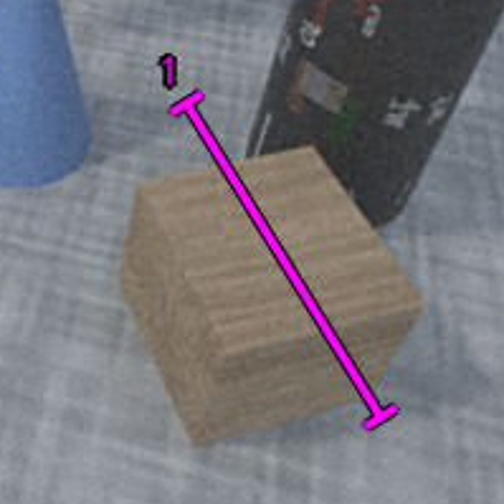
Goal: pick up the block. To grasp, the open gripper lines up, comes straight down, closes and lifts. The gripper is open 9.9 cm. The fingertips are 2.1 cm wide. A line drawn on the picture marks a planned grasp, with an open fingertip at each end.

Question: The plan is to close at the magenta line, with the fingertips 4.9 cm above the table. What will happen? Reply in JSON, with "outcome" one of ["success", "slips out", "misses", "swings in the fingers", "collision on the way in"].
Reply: {"outcome": "misses"}
